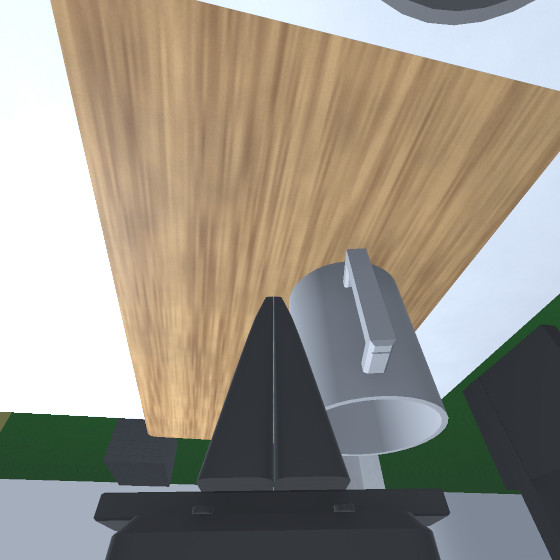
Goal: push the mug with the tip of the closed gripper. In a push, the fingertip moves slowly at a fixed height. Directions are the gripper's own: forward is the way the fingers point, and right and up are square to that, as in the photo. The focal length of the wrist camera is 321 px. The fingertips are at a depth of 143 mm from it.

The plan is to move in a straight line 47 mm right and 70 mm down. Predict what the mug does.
It slides along with almost no turn.
